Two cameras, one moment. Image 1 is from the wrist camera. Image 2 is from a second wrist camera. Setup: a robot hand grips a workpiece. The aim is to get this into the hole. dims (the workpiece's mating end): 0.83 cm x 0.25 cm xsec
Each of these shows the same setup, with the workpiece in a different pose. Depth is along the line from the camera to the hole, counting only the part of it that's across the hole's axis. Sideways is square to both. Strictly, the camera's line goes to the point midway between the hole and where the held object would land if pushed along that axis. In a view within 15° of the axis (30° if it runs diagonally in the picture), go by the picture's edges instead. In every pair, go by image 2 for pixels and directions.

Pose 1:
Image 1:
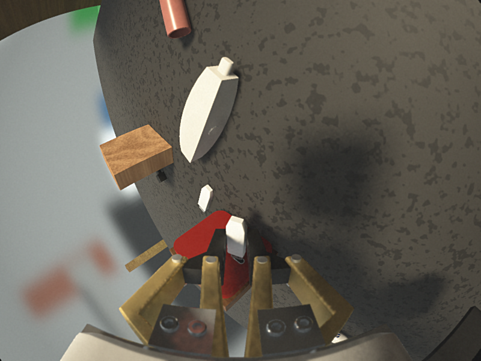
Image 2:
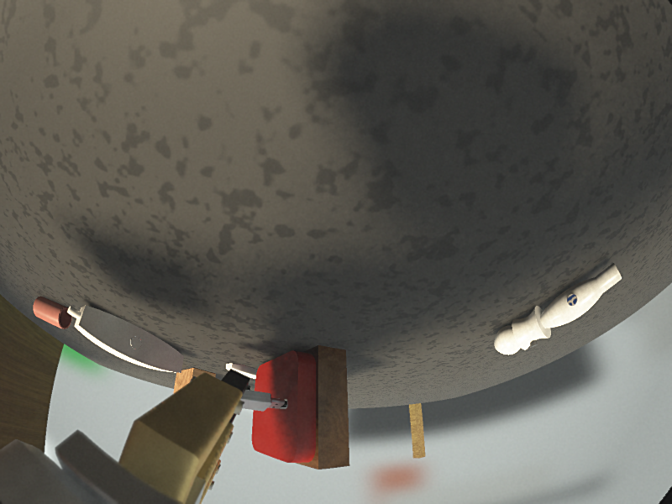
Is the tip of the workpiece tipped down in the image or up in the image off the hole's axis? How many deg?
0 degrees

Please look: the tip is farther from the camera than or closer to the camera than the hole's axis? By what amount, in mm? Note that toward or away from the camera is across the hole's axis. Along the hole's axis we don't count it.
Farther, 1 mm

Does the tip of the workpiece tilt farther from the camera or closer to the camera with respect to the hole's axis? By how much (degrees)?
0 degrees

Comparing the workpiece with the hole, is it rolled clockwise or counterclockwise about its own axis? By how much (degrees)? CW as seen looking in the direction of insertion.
Counterclockwise, 21 degrees

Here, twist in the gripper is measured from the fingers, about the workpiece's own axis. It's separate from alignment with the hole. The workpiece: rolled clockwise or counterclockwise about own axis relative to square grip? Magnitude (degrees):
Clockwise, 22 degrees

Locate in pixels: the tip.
(281, 404)

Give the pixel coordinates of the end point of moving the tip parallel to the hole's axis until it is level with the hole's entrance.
(281, 404)

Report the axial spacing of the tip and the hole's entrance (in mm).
0 mm

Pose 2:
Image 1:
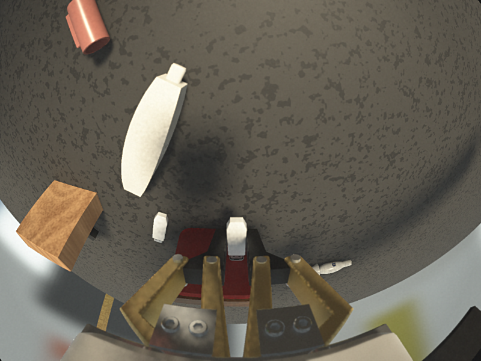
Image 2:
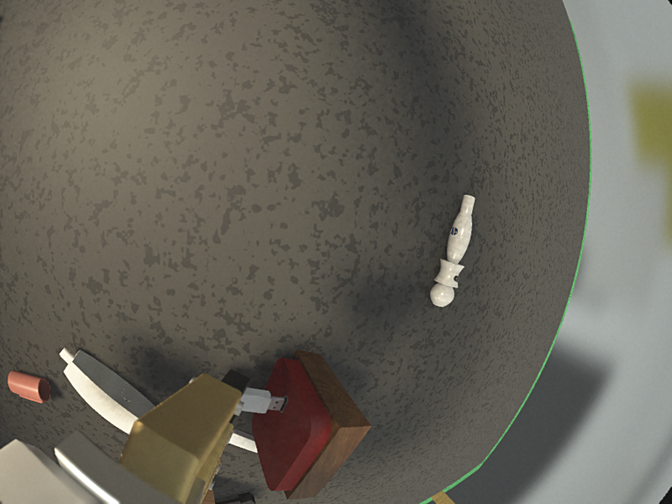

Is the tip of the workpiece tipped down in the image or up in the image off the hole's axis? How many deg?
0 degrees

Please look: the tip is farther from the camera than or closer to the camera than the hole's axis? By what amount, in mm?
0 mm

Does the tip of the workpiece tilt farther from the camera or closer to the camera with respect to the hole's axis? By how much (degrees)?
0 degrees

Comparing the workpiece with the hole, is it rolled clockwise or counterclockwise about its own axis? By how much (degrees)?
0 degrees

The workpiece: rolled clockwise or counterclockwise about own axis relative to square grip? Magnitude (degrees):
0 degrees

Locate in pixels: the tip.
(281, 404)

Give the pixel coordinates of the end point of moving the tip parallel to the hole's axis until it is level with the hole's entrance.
(283, 404)

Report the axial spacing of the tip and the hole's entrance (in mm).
1 mm

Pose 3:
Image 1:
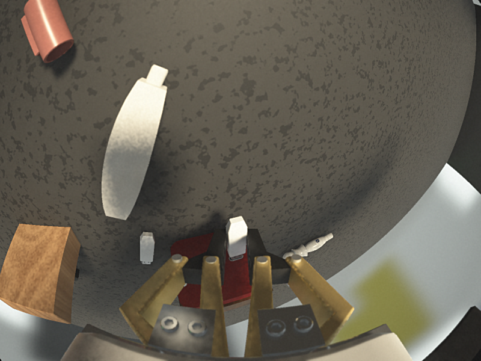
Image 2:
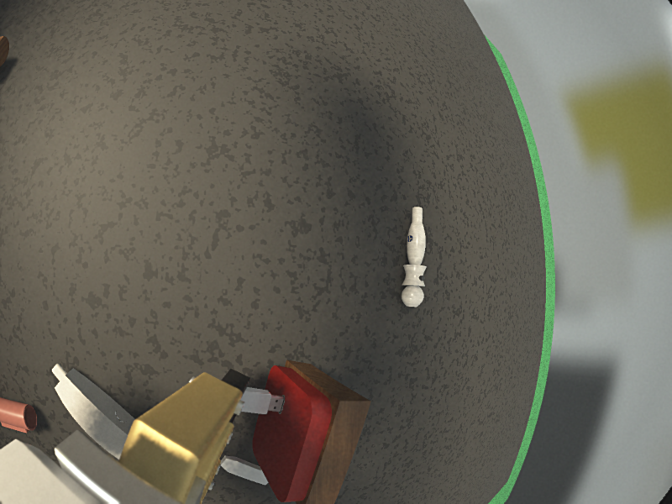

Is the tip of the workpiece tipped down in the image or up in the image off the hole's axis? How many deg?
0 degrees

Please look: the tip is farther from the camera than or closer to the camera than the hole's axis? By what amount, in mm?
0 mm

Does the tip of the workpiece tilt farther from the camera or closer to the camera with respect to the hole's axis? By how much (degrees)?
0 degrees

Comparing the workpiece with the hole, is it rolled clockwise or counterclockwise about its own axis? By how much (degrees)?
0 degrees

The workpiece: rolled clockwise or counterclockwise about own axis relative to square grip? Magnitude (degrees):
Counterclockwise, 19 degrees

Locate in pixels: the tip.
(281, 404)

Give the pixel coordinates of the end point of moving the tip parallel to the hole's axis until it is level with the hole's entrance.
(281, 404)

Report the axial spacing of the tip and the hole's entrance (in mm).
0 mm

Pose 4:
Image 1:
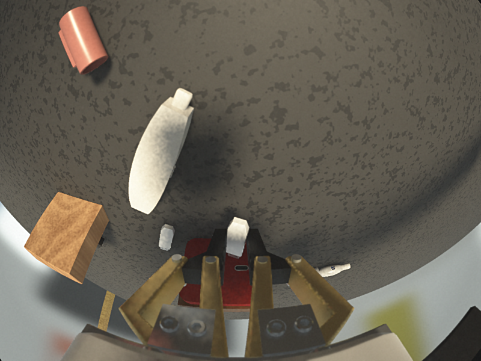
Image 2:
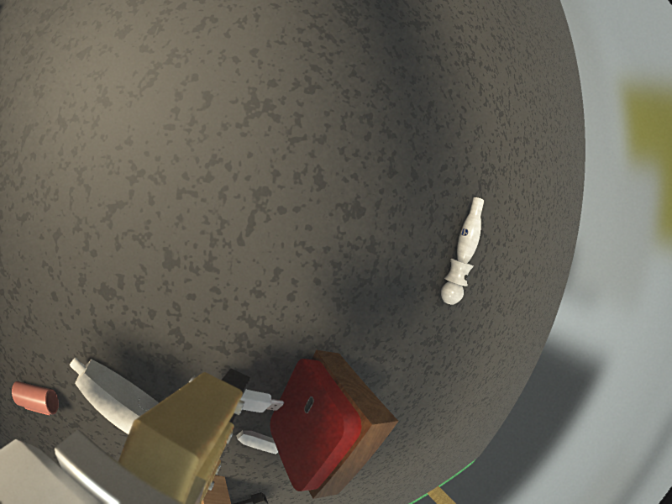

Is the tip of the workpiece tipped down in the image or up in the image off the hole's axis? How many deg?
Down, 4 degrees

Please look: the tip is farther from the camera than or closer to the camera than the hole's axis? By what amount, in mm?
Farther, 7 mm

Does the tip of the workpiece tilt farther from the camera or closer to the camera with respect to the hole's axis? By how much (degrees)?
Farther, 4 degrees

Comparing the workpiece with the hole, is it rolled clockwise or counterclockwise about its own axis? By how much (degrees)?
Clockwise, 18 degrees

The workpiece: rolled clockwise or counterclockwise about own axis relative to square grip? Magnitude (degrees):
Clockwise, 18 degrees

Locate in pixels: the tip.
(279, 405)

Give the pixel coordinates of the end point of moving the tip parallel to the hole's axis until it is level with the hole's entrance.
(301, 406)

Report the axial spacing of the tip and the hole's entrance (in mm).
12 mm
